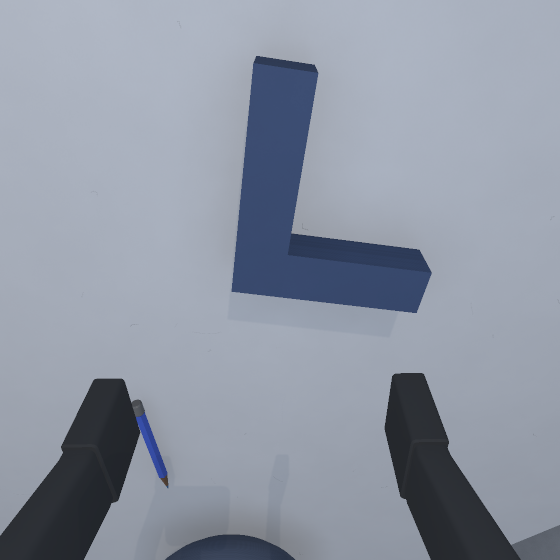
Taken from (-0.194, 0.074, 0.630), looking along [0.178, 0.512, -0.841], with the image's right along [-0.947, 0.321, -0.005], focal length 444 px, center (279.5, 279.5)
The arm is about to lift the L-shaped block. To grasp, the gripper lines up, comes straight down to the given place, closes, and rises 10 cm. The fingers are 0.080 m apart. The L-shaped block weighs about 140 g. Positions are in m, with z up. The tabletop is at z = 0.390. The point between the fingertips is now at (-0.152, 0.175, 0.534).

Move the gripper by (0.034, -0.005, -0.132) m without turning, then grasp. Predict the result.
A finger hits the L-shaped block on the way in.

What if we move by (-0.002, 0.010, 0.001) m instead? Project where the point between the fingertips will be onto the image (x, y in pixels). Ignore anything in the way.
(275, 425)

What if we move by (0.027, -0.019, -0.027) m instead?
(172, 328)

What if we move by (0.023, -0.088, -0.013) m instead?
(52, 149)

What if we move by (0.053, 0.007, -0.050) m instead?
(155, 351)

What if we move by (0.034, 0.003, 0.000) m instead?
(168, 433)

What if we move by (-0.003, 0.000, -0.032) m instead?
(269, 335)

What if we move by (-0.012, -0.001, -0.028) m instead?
(293, 333)

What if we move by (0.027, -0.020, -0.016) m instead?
(164, 345)
